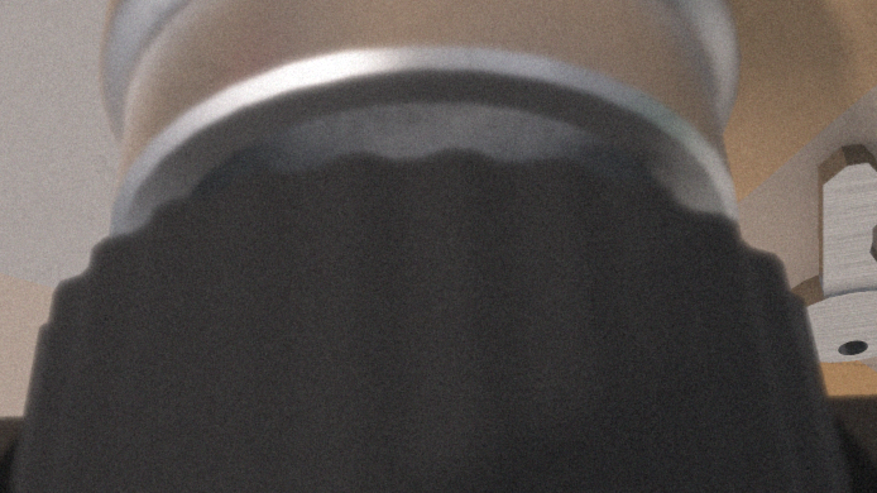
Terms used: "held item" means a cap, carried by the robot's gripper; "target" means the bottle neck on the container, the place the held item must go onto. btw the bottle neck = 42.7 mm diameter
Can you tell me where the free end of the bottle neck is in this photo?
(424, 268)
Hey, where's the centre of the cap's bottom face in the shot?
(423, 382)
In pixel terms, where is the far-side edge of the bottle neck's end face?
(428, 407)
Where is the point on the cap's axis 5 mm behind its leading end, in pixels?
(425, 455)
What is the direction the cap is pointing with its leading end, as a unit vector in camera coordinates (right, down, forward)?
[-0.01, -0.78, 0.63]
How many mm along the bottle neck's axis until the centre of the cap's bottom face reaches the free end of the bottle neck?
8.8 mm
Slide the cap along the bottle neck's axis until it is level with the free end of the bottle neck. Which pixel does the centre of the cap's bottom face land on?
(420, 267)
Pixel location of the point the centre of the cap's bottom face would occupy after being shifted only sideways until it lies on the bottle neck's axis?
(428, 383)
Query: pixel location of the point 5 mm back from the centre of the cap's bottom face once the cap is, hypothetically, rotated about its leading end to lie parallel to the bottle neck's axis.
(425, 455)
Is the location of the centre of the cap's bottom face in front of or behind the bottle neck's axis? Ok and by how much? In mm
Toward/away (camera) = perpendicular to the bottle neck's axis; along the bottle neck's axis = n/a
0.1 mm in front
